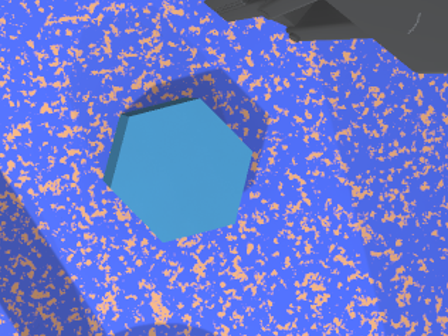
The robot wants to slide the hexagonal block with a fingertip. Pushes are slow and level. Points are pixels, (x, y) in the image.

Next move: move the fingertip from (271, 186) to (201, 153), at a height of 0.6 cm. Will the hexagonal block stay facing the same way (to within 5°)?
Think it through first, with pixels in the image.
In the image, it goes mostly left.
The center of mass is at (174, 166).
The push's line passes above the center of mass.
Pushing left, above the center of mass, turns it counterclockwise.
Answer: No.
